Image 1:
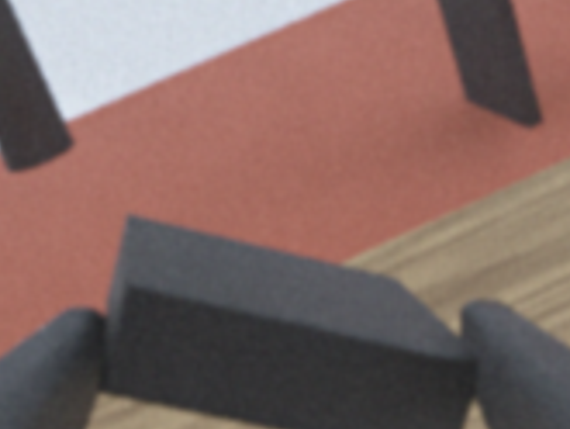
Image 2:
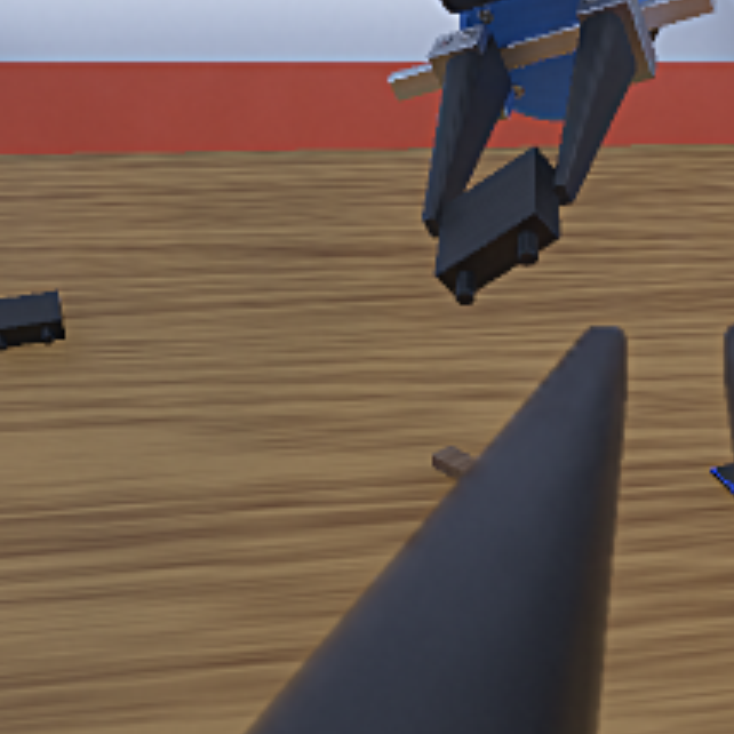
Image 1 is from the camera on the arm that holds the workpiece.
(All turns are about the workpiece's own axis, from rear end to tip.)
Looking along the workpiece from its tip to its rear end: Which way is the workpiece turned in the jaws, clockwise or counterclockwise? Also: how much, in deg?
counterclockwise, 16°
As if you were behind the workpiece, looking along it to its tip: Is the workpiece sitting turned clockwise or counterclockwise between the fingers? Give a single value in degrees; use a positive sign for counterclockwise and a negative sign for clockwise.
-16
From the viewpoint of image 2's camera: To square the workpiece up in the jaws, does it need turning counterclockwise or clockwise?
clockwise
